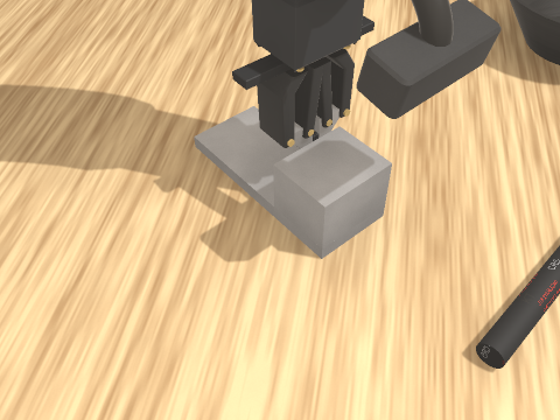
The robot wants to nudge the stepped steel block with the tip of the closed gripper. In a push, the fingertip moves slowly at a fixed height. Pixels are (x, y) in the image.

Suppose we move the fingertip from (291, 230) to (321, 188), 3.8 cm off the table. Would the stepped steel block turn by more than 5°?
Yes.
